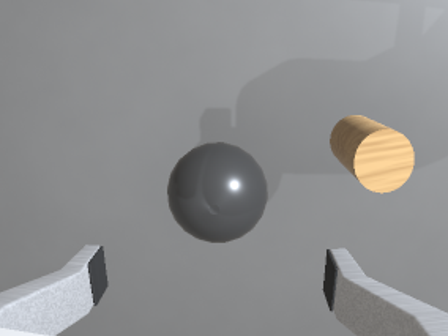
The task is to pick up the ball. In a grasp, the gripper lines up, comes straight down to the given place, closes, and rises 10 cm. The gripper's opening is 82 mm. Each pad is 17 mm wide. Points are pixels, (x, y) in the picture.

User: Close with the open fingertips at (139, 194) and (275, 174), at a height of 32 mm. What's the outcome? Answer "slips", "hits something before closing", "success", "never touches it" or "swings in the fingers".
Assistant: success
